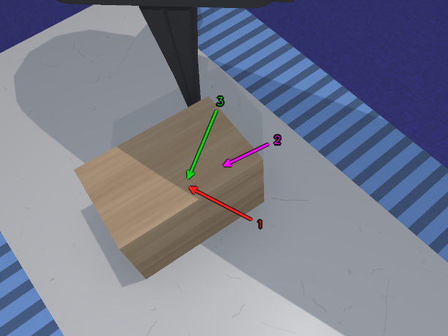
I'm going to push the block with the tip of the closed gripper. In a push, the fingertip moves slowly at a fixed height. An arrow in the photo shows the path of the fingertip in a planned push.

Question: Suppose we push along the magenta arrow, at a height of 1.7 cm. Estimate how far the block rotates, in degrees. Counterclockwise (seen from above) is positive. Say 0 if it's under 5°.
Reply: 0
